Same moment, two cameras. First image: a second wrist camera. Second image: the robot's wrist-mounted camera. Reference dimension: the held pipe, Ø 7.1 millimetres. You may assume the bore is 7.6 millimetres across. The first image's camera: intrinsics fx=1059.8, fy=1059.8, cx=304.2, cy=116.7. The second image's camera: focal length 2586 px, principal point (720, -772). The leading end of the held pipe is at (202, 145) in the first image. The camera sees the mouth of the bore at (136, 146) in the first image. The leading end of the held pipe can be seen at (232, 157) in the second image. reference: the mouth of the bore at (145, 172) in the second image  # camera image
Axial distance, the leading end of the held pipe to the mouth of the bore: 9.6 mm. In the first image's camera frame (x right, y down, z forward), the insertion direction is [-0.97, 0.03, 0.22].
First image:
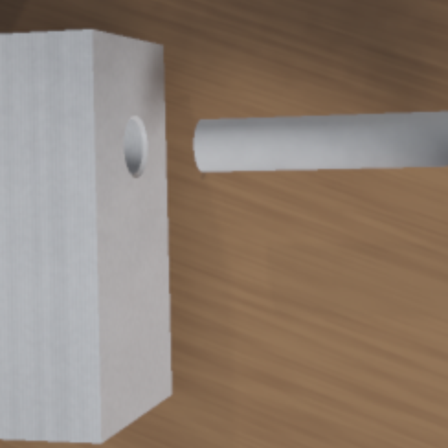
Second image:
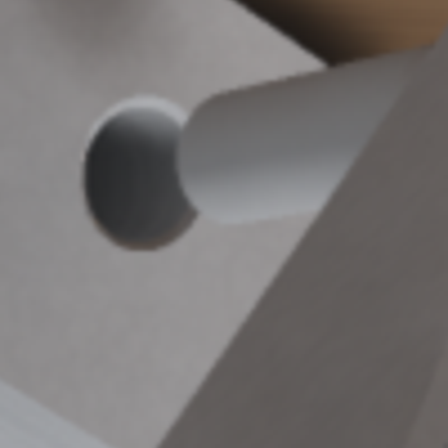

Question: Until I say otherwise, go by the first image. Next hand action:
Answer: It's lined up and straight, so push it straight in.
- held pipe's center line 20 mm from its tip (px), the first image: (347, 141)
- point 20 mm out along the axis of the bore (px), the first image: (276, 143)
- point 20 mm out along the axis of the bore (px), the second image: (334, 134)
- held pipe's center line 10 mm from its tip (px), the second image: (330, 137)
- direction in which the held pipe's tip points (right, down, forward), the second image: [-0.66, 0.35, 0.67]
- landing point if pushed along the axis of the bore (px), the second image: (145, 174)
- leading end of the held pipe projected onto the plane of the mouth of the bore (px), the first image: (135, 147)
